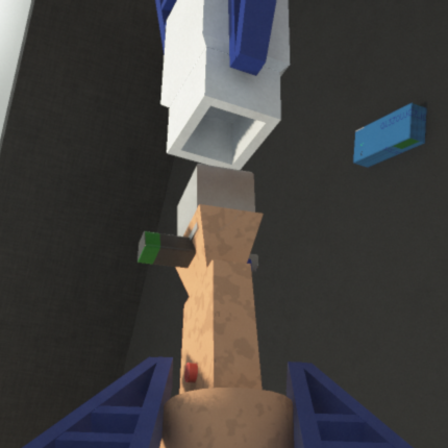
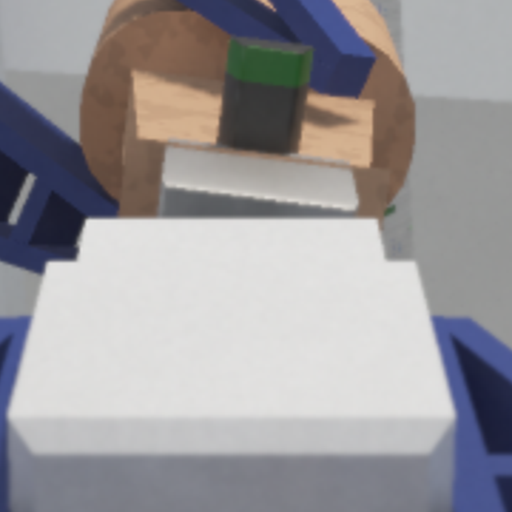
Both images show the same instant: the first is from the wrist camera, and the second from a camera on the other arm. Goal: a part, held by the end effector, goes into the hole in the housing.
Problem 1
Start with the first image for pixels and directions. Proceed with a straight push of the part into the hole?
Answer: No. Roll the part 7 degrees clockwise, as seen from its rear end. Shift the part 1.2 mm right and 1.0 mm toward the camera. Then slide it straight in.
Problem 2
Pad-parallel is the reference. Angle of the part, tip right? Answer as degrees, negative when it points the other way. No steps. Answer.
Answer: -3
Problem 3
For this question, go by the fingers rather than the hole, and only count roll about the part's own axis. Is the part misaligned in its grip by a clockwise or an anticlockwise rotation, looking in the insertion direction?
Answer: Clockwise
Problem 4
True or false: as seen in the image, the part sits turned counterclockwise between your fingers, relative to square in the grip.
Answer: False
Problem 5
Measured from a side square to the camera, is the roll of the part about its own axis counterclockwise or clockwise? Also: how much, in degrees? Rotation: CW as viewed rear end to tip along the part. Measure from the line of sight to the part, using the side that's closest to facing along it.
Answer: 17 degrees clockwise
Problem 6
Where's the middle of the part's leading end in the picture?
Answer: [214, 187]
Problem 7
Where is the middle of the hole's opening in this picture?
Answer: [222, 136]
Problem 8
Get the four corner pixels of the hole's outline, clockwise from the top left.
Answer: [210, 105], [265, 122], [232, 164], [180, 150]
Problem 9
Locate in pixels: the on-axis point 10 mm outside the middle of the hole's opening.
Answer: [221, 178]
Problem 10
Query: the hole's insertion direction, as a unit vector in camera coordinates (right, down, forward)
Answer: [0.01, -0.89, 0.46]
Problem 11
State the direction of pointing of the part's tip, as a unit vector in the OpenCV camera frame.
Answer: [-0.03, -0.90, 0.44]
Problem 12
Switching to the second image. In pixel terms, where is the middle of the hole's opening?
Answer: [231, 328]
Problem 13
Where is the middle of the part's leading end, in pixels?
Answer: [250, 265]
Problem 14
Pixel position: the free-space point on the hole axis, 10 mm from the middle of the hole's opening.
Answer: [231, 280]
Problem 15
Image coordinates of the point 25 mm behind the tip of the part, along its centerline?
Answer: [248, 180]
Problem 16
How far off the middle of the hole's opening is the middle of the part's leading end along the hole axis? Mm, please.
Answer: 11.5 mm
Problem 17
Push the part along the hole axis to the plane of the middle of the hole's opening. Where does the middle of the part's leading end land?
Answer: [252, 319]
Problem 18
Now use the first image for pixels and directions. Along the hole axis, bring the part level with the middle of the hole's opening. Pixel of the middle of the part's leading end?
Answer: [215, 139]
